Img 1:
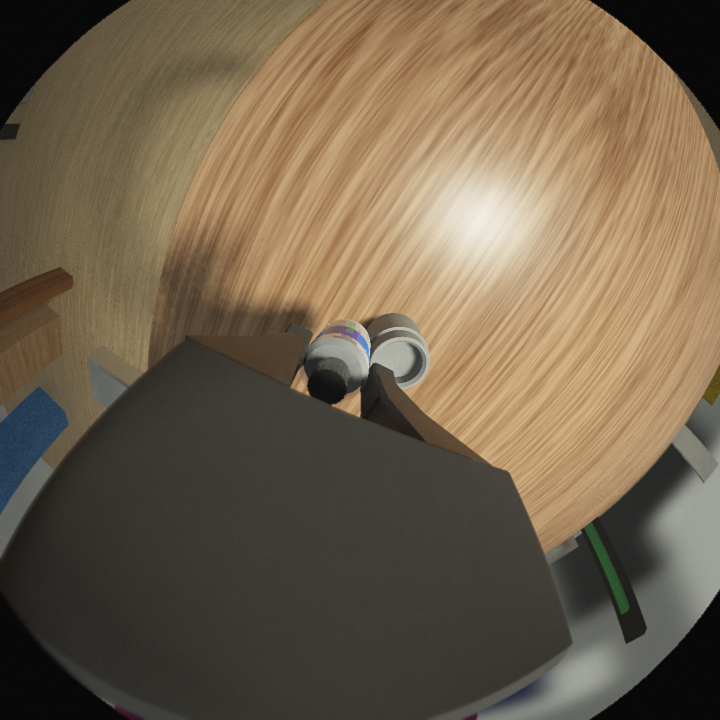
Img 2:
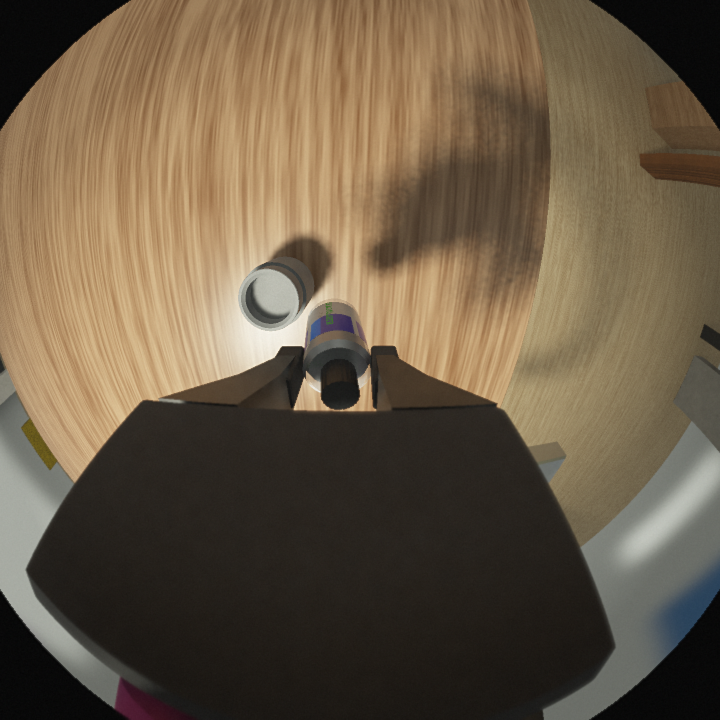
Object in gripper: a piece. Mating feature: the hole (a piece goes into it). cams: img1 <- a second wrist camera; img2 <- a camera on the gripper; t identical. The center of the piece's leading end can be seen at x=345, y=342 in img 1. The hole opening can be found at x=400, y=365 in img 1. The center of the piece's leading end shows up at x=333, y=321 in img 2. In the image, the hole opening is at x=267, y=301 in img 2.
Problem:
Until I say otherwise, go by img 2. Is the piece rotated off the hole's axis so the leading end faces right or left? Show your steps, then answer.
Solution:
Leading end at x=333, y=321
50 mm back along its center line: x=340, y=390
If it were straight, that would be at x=317, y=377
The difference has a component of 20.8 px right
At about 3.13 px/mm, that's 20.8 / 3.13 = 6.6 mm
Its back end leans asin(6.6 / 50) = 8° that way, so its leading end points left
Final answer: Left
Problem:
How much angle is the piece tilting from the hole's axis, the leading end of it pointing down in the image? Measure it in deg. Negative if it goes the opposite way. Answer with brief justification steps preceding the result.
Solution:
Leading end at x=333, y=321
50 mm back along its center line: x=340, y=390
If it were straight, that would be at x=317, y=377
The difference has a component of 14.4 px down in the image
At about 2.63 px/mm, that's 14.4 / 2.63 = 5.5 mm
Its back end leans asin(5.5 / 50) = 6° that way, so its leading end points up in the image
Final answer: -6
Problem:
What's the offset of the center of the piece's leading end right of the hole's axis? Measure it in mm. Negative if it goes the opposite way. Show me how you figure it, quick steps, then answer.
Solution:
Leading end at x=333, y=321, hole at x=267, y=301
Gap along the axis ≈ 19.6 mm
Pushed straight in, it lands at x=336, y=308
Its miss has a component of 69.2 px right
Scale that way ≈ 1.76 px/mm
Offset = 69.2 / 1.76 = 39.3 mm
Final answer: 39.3
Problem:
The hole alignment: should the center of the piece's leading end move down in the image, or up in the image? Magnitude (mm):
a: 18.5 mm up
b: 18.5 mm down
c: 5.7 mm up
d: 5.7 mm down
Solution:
c
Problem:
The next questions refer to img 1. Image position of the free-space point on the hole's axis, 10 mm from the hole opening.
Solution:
x=402, y=373
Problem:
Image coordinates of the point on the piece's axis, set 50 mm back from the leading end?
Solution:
x=327, y=384
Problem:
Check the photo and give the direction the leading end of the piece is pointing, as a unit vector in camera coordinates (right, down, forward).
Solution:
[0.06, -0.32, 0.94]
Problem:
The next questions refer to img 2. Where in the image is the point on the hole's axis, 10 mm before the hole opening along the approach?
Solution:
x=261, y=306
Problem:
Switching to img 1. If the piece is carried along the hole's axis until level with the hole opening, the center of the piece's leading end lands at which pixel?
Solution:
x=346, y=328
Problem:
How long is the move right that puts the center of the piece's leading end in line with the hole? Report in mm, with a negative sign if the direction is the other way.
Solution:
28.2
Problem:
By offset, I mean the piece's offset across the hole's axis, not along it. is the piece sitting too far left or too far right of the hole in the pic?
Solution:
too far left
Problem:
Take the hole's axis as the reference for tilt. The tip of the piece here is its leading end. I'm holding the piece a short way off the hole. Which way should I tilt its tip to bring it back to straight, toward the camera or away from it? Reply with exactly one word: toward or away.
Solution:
toward
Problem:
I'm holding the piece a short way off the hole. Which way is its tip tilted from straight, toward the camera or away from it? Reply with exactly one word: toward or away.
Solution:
away
